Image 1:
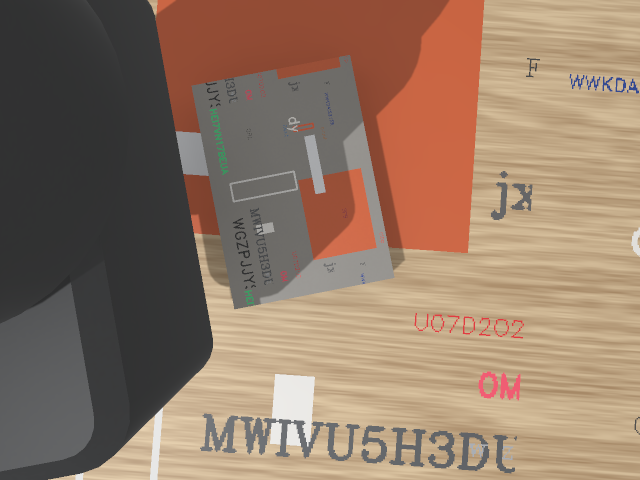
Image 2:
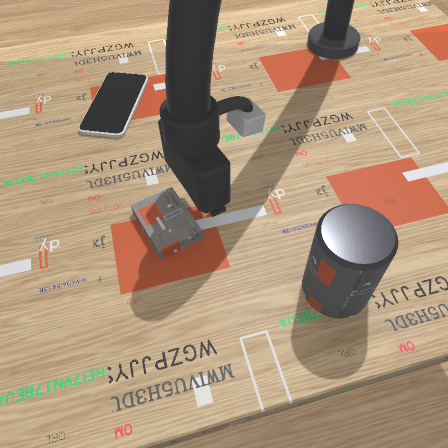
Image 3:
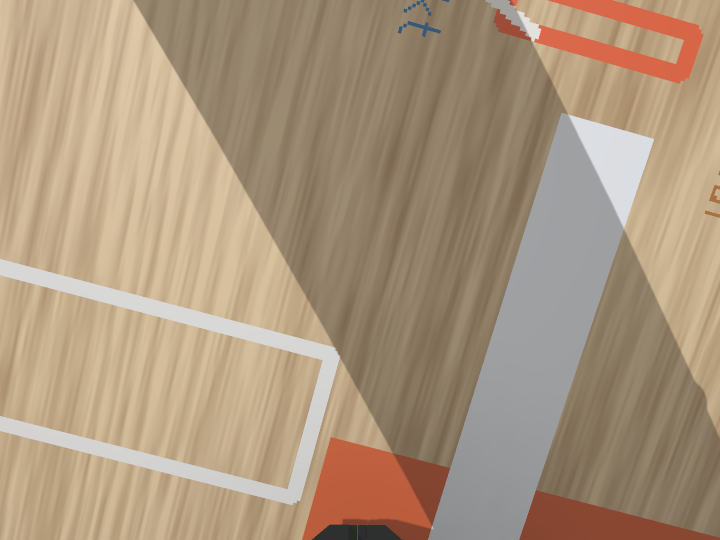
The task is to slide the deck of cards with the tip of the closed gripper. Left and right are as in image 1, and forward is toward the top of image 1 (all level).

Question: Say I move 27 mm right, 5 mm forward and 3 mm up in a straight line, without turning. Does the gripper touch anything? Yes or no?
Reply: Yes
